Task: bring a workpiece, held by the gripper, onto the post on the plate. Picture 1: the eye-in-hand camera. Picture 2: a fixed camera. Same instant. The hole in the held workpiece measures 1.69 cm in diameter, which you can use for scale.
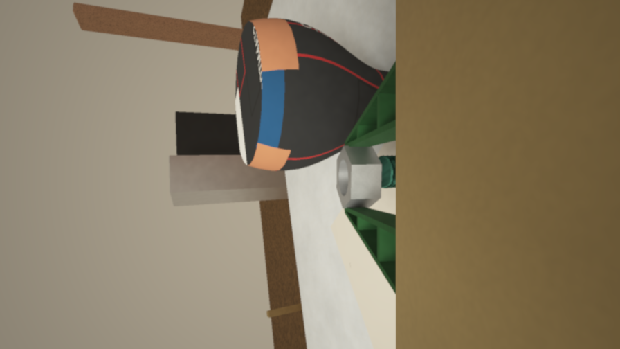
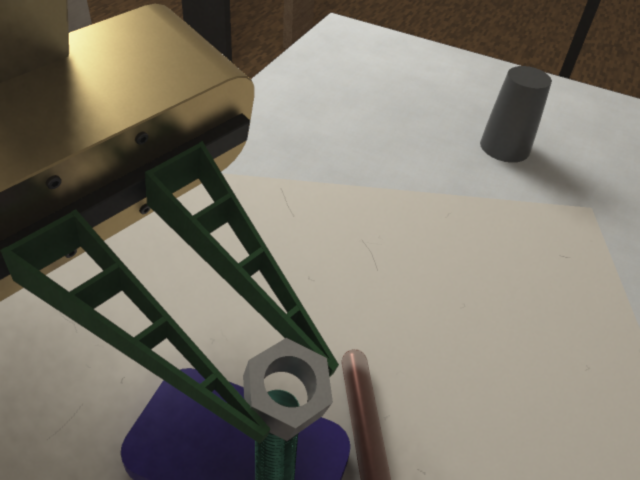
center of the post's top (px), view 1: [381, 172]
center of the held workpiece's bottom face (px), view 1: [371, 177]
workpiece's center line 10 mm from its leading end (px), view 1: [350, 177]
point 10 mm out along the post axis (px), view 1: [363, 172]
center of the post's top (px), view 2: [277, 408]
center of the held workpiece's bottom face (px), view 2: [282, 396]
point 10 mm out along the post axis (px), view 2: [278, 393]
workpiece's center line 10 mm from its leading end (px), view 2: [288, 385]
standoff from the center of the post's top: 5.8 mm
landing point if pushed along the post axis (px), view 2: [282, 405]
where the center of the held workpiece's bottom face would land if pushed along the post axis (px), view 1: [381, 176]
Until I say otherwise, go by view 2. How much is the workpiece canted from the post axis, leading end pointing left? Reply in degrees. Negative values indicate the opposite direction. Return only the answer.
10
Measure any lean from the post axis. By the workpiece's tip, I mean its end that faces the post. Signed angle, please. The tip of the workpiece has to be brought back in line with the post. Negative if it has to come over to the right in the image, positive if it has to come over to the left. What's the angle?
-10°
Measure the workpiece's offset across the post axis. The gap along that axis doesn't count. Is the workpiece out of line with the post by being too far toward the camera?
No
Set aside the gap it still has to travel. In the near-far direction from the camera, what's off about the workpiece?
It's too far from the camera.
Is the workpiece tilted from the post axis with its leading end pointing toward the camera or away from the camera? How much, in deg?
away, 10 degrees
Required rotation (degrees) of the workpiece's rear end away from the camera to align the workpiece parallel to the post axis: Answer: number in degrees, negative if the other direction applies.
10
